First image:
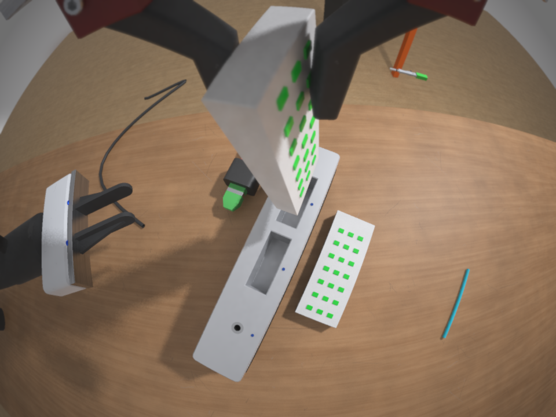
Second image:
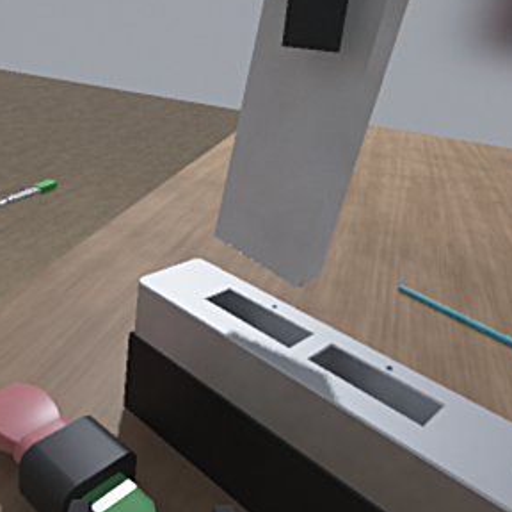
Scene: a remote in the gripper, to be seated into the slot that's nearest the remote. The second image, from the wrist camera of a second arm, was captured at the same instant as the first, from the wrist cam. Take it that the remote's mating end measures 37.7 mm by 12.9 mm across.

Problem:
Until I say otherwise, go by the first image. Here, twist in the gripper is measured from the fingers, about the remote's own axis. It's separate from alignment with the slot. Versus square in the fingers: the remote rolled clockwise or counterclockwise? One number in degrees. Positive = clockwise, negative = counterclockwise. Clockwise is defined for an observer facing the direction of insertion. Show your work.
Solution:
Across its tip, its midline runs from (288, 179) to (308, 185)
Square in the fingers, that would run from (287, 183) to (309, 181)
So it's rolled about 22° clockwise
Final answer: 22
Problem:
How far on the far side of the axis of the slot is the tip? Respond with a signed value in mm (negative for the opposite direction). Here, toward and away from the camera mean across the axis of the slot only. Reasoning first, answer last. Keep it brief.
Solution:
The first image: tip at (298, 182), slot at (297, 198)
The second image: tip at (264, 256), slot at (257, 315)
Let g be the gap along the axis, d the offset away from the first image's camera, and s the offset to the right in the first image
s ≈ -0.1 mm
In the first image it looks 9.5 mm out along the axis: 0.37 g + 0.93 d = 9.5
In the second image it looks 20.9 mm out along the axis: 0.87 g + 0.13 d + 0.48 s = 20.9
Solving: g = 24.0 mm, d = 0.7 mm
Final answer: 0.7
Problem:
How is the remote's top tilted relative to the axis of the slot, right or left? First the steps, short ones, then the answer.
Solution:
Tip at (298, 182)
50 mm back along its center line: (288, 140)
If it were straight, that would be at (301, 129)
The difference has a component of 11.7 px left
At about 2.52 px/mm, that's 11.7 / 2.52 = 4.6 mm
Its top leans asin(4.6 / 50) = 5° that way, so its tip points right
Final answer: left
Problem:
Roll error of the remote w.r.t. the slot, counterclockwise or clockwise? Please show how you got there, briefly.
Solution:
Across its tip, its midline runs from (288, 179) to (308, 185)
Matched to the slot, that would run from (288, 178) to (308, 186)
So it's rolled about 2° counterclockwise
Final answer: counterclockwise
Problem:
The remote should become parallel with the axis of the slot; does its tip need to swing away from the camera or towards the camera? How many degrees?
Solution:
towards, 6°
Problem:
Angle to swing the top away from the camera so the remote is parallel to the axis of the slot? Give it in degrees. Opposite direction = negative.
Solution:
6
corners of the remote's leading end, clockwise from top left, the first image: (298, 152), (318, 158), (297, 215), (276, 208)
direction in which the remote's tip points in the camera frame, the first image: [0.15, 0.23, 0.96]
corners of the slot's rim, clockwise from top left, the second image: (205, 298), (230, 288), (312, 333), (288, 347)
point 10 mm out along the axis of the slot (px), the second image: (261, 291)
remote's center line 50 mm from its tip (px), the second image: (300, 122)
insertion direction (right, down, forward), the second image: [-0.10, 0.93, 0.36]
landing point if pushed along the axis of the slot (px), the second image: (255, 314)
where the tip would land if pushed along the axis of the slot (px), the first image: (297, 197)
